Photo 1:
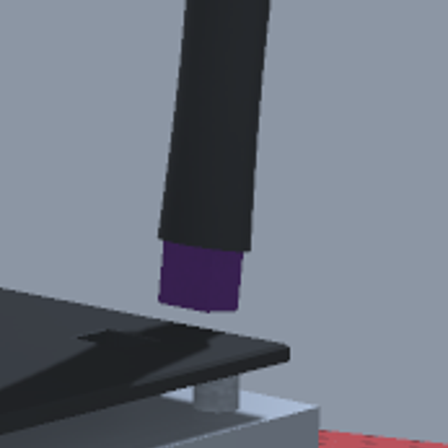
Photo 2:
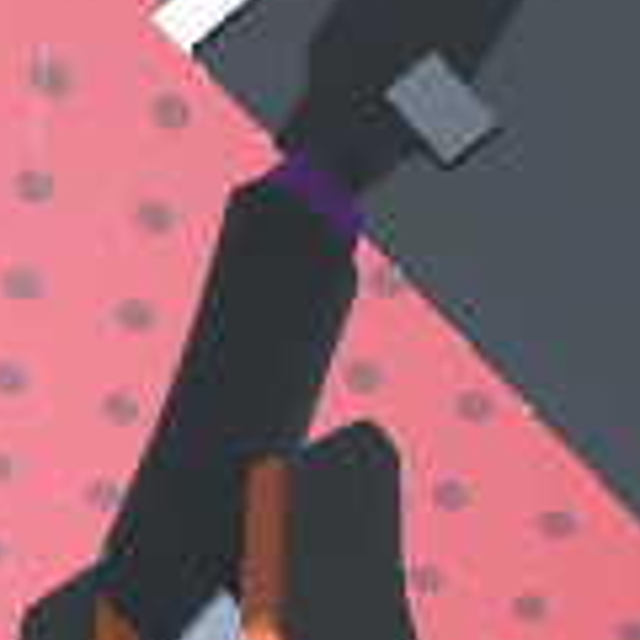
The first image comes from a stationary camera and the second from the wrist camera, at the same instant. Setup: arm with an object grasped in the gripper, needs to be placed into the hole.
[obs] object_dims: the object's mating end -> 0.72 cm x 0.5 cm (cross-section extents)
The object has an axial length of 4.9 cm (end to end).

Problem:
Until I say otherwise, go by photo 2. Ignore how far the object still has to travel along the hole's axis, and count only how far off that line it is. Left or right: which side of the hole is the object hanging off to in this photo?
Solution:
left
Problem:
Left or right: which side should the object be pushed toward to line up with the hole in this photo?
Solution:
right
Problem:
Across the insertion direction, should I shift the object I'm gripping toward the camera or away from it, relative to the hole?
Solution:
I should shift it toward the camera.
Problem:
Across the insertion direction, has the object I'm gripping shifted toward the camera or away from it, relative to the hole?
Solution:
It has shifted away from the camera.
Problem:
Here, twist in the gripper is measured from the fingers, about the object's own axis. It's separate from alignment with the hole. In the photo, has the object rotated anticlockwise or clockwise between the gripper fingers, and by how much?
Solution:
It has rotated 9° anticlockwise between the fingers.
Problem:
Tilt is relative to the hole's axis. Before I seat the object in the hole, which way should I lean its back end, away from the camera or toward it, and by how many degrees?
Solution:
Toward the camera, by 6 degrees.
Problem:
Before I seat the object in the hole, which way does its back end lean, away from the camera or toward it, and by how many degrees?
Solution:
Away from the camera, by 6 degrees.
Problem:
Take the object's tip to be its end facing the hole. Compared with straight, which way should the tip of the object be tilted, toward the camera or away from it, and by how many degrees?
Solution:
Away from the camera, 6°
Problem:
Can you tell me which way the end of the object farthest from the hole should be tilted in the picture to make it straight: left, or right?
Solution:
Right
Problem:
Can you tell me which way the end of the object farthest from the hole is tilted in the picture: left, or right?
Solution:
Left
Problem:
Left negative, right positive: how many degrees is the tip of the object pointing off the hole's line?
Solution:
5°
